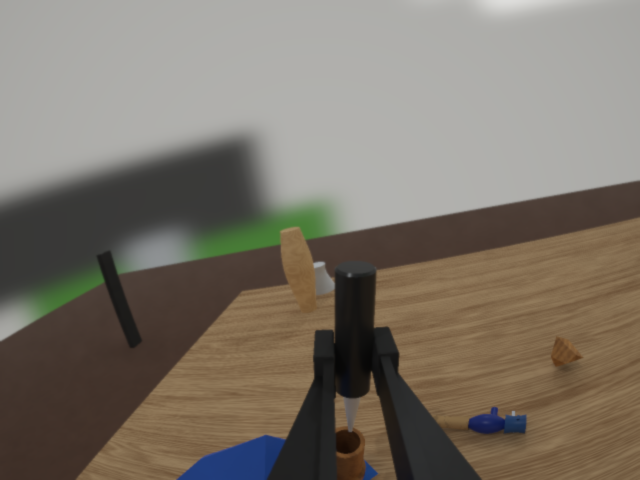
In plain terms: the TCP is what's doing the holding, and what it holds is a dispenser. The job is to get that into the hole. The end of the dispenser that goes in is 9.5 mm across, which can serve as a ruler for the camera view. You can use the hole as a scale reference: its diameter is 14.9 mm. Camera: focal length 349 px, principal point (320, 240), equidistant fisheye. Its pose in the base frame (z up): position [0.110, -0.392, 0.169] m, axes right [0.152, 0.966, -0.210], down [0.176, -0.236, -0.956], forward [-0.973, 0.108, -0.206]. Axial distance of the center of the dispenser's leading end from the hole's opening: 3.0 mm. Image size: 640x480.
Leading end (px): (350, 430)
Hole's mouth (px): (345, 441)
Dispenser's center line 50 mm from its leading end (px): (353, 351)
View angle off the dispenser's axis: 43°
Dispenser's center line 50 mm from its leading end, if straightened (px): (352, 366)
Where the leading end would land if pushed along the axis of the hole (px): (350, 433)
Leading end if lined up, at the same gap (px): (345, 438)
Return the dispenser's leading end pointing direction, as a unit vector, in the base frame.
[-0.09, -0.18, -0.98]
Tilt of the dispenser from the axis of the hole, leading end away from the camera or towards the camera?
Towards
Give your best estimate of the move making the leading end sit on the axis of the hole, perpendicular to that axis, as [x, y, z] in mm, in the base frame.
[4.1, -3.5, -0.7]
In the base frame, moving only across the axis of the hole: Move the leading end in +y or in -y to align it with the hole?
-y
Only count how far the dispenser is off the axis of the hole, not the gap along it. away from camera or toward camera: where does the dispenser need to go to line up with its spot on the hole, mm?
toward camera, 4.9 mm
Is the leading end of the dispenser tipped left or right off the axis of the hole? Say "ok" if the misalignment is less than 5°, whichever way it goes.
ok
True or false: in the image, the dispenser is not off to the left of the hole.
True
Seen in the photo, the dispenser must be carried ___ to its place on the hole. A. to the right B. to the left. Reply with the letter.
B
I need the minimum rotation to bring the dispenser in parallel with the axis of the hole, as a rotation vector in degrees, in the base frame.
[3, 10, -2]
